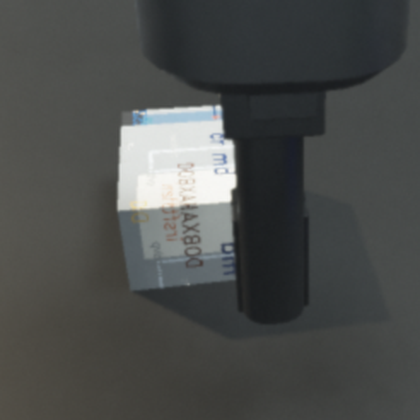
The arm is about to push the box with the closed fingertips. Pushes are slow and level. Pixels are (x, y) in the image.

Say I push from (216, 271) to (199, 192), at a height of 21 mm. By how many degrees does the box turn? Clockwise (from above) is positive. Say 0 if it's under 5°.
0

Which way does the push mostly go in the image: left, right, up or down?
up
